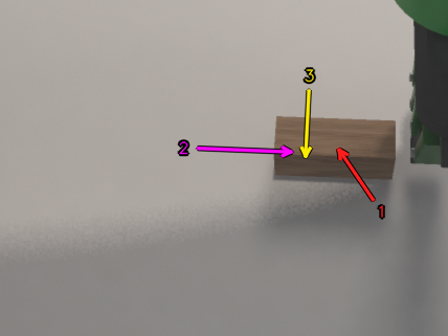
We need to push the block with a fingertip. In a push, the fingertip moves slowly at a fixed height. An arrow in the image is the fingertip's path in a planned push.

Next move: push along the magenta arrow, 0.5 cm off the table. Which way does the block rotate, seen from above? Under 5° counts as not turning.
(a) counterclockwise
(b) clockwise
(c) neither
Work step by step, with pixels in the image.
The push goes from [198, 148] to [290, 151].
In the image, it goes mostly right.
The center of mass is at [334, 148]. Projected to the push's height, it's at [334, 153].
The push's line passes through the center of mass.
Pushing right, through the center of mass, slides it with almost no turn.
Answer: c
